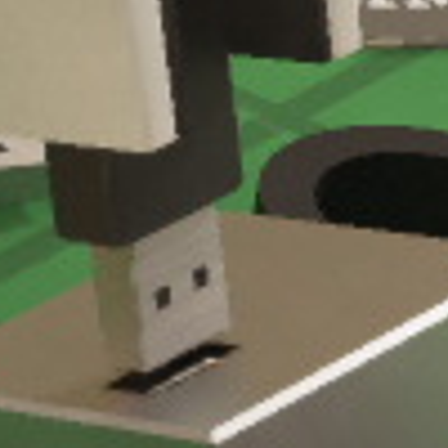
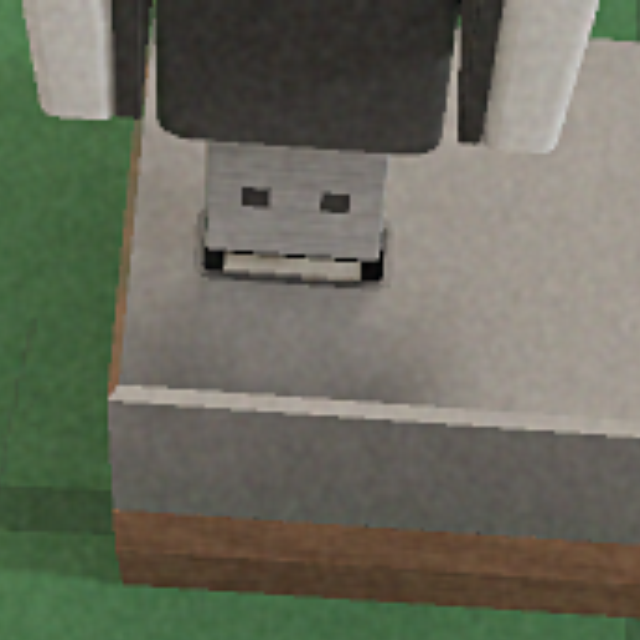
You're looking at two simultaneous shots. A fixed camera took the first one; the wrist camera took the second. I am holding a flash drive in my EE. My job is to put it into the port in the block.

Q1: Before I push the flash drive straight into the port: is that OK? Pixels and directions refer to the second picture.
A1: Yes. It's lined up and straight, so guide it straight in.
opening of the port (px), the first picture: (171, 367)
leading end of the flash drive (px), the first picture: (168, 348)
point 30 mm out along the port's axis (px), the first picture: (128, 28)
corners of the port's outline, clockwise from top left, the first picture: (101, 388), (192, 339), (241, 346), (150, 395)
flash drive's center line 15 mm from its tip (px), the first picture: (147, 179)
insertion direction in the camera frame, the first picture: [0.16, 0.96, 0.21]
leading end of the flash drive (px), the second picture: (293, 230)
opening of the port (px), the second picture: (294, 247)
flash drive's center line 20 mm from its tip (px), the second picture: (306, 12)
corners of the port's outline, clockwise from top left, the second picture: (205, 211), (385, 225), (383, 284), (201, 271)
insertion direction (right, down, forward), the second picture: [-0.07, 0.40, 0.91]
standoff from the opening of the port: 1.7 mm
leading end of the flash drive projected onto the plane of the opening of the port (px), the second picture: (292, 247)
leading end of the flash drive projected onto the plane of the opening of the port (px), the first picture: (170, 367)
